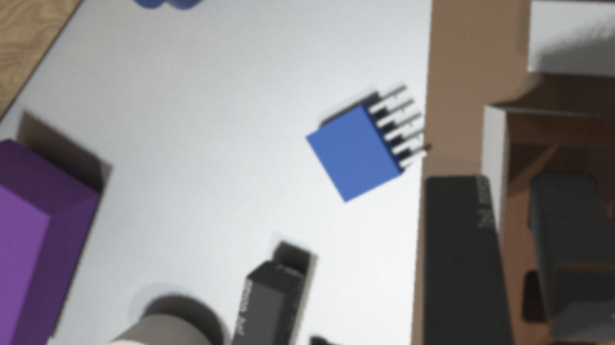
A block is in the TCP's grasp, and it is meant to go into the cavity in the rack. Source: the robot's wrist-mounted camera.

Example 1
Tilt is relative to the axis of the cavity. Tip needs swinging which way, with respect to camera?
Away from the camera.
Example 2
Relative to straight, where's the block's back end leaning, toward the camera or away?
It's leaning away from the camera.
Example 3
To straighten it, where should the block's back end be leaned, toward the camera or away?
It should be leaned toward the camera.
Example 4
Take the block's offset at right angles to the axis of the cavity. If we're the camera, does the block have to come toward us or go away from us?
away from us
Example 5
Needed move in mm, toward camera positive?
-35.9 mm
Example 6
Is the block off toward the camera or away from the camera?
toward the camera
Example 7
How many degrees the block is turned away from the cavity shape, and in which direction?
3° counterclockwise
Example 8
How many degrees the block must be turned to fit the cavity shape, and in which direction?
3° clockwise
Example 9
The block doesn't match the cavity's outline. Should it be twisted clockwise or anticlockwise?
clockwise
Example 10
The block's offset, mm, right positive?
-23.6 mm
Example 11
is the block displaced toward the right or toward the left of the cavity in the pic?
toward the left
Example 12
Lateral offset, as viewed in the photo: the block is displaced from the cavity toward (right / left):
Left
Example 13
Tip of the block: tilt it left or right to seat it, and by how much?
Right by 3°
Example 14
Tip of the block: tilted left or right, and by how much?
Left by 3°
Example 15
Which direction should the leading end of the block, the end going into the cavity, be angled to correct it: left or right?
right
